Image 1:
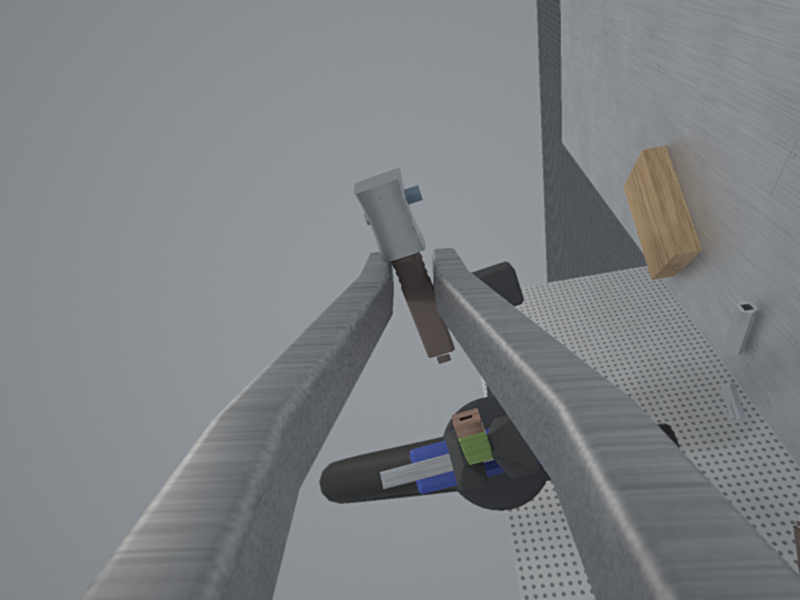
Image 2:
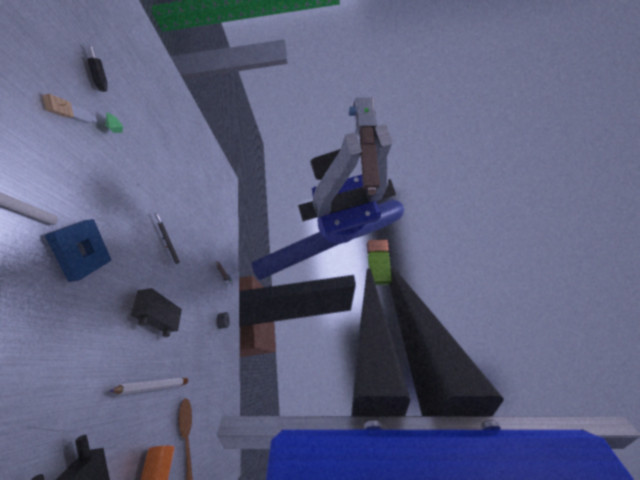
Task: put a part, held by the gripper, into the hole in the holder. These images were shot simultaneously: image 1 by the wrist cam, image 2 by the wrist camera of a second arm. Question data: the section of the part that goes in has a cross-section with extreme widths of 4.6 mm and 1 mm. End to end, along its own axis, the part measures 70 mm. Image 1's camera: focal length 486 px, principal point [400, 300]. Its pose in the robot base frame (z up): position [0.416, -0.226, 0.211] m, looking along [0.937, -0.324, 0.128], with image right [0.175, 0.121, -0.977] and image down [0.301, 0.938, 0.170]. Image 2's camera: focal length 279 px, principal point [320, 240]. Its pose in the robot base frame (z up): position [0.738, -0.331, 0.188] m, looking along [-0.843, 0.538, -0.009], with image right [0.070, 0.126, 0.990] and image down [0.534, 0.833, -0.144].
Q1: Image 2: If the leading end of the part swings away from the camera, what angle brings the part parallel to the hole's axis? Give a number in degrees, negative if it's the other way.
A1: 0
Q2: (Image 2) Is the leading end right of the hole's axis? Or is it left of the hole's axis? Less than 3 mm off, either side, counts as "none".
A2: none
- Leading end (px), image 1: [444, 361]
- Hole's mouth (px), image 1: [465, 417]
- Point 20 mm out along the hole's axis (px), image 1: [452, 381]
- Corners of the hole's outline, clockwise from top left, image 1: [458, 418], [472, 414], [472, 417], [459, 421]
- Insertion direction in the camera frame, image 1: [0.31, 0.79, 0.52]
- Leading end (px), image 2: [372, 194]
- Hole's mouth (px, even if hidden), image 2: [376, 241]
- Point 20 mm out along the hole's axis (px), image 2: [373, 209]
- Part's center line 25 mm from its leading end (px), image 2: [368, 158]
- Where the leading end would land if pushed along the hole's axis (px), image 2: [377, 241]
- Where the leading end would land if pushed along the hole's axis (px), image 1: [465, 417]
